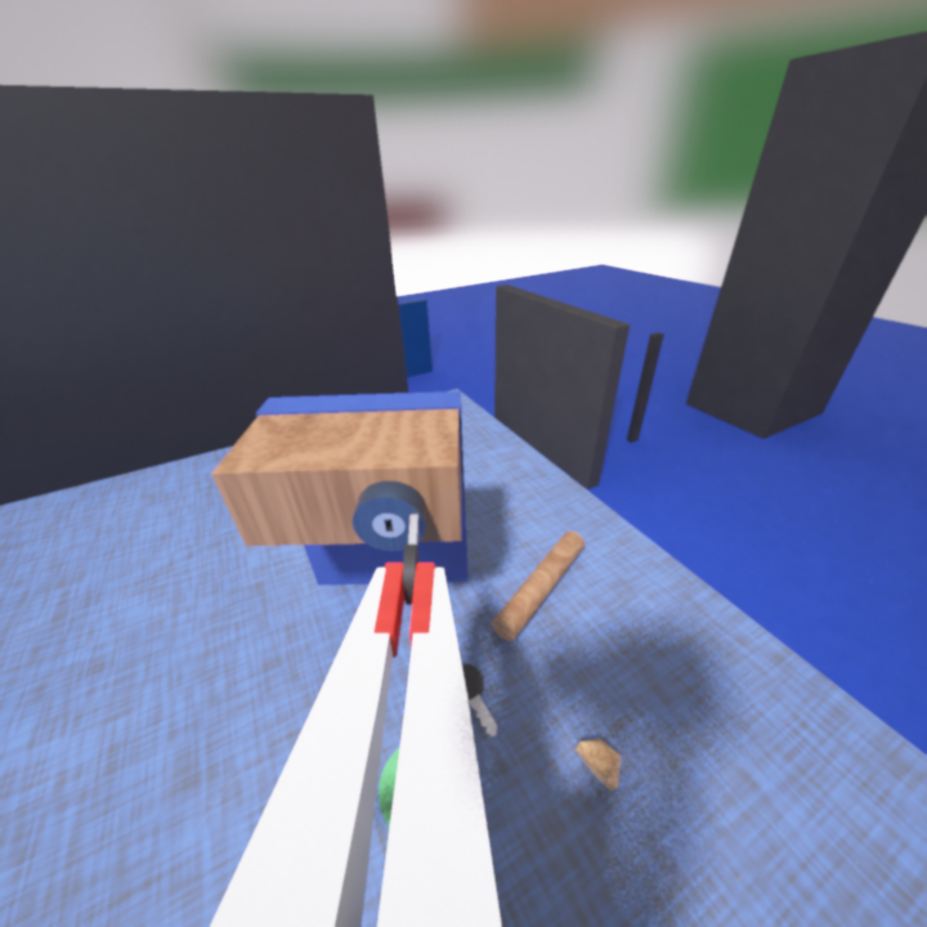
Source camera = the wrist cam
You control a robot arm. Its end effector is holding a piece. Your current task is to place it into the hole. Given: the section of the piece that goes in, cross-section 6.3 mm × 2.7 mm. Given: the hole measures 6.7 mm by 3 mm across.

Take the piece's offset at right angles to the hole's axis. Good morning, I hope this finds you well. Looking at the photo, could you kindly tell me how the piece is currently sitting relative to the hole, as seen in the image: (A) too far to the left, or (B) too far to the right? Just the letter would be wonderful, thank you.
B

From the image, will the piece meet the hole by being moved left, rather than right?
Yes

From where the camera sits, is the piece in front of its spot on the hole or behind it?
in front

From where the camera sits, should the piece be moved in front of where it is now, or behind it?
behind

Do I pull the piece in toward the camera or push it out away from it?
Push it out away from the camera, 7.1 mm.

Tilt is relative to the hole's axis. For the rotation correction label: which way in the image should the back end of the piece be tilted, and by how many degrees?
Left, 3°
